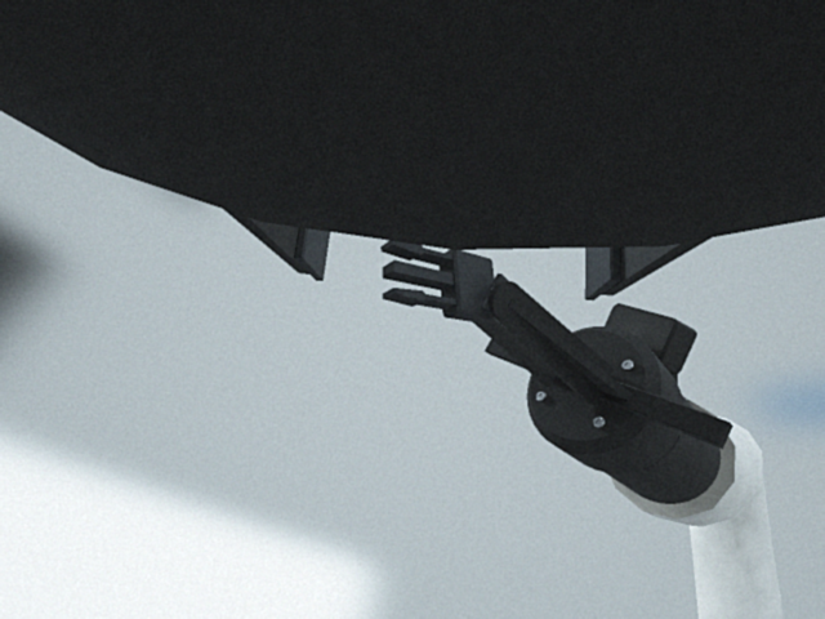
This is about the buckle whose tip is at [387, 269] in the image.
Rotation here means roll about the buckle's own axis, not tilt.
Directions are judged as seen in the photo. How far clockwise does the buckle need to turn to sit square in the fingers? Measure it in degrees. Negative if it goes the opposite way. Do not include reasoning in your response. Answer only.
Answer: 27
